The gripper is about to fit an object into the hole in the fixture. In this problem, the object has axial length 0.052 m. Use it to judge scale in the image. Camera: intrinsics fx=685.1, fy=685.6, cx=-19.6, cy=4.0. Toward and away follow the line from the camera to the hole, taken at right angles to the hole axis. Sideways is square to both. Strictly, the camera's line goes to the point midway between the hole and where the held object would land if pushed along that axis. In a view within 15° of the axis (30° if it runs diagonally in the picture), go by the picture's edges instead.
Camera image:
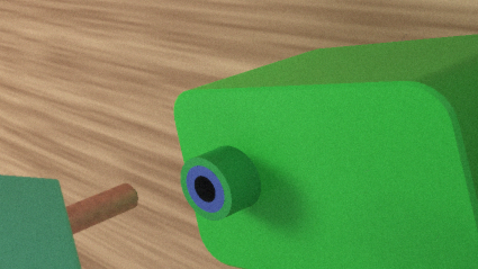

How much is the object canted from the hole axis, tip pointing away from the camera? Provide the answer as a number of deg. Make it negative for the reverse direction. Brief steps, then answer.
If it were straight, the object would be seen about 52° from end-on
It's seen about 54° from end-on
Its back end leans 54 - 52 = 2° away from the camera, so its tip points toward the camera
Final answer: -2
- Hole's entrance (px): [204, 188]
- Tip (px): [131, 194]
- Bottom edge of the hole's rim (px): [211, 201]
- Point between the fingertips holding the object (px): [17, 225]
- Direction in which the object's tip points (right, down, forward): [0.85, -0.18, 0.49]
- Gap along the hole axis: 15.2 mm
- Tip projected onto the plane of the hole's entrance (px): [198, 167]
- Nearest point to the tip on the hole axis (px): [138, 217]
